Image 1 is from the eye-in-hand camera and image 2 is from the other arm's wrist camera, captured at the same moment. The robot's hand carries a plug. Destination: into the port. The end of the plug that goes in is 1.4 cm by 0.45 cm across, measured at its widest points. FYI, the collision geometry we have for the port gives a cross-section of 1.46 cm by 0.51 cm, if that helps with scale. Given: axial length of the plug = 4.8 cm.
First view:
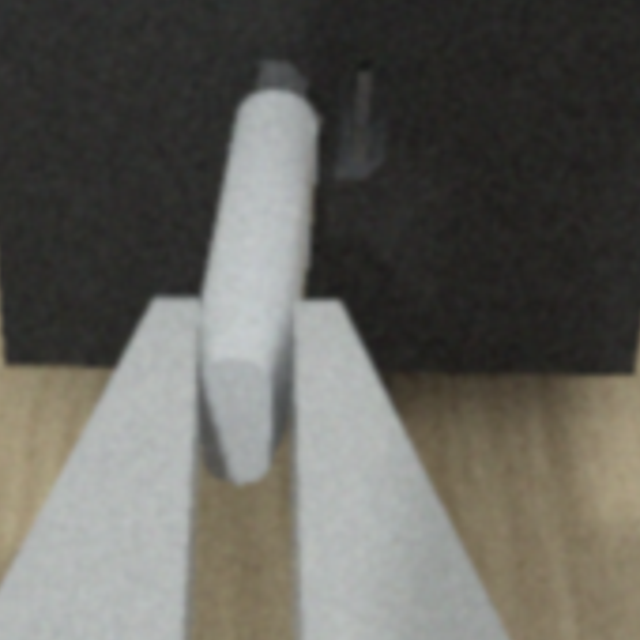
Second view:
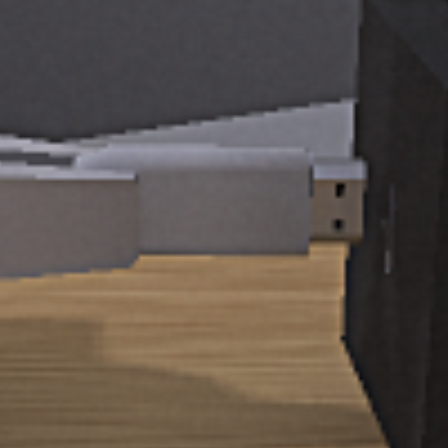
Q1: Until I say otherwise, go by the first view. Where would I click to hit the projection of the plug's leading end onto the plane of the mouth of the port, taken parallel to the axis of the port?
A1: [283, 103]

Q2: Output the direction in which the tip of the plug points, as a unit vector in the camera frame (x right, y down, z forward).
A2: [0.08, -0.61, 0.79]

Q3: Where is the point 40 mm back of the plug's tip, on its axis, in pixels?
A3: [244, 364]

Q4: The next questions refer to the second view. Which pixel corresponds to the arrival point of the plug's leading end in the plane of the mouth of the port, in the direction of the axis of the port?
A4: [382, 204]

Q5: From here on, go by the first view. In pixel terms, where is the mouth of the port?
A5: [362, 121]

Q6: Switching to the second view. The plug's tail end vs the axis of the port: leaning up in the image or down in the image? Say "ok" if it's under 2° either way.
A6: ok

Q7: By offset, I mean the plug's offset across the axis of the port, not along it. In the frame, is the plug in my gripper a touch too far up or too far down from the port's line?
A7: up

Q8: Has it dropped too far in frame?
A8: No

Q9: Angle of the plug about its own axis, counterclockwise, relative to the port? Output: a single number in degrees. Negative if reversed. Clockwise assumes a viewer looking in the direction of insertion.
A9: 0

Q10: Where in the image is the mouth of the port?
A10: [390, 230]

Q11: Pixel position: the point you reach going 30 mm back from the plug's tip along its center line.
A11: [183, 201]

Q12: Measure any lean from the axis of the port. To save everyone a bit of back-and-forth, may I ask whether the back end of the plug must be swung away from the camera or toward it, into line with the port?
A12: Toward

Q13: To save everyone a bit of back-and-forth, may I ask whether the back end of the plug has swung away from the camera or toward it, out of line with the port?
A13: Away

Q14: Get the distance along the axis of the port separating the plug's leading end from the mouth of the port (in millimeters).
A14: 3.2 mm

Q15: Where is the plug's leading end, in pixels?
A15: [363, 203]

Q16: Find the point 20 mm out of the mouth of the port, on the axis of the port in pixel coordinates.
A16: [269, 229]

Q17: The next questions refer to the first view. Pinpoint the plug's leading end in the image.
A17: [283, 118]

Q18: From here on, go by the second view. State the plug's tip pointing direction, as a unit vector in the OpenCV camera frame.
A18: [0.99, 0.01, 0.10]

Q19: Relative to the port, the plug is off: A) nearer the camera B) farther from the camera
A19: B

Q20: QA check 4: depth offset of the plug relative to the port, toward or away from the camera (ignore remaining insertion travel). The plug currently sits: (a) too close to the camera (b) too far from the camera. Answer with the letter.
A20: b

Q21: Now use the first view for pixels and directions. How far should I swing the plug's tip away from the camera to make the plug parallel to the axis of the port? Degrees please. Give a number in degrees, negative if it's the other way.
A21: 1

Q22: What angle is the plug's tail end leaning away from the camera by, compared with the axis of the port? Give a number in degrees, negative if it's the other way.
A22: 1

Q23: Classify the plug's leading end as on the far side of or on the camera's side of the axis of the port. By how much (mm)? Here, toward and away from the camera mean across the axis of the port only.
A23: camera's side, 2.7 mm
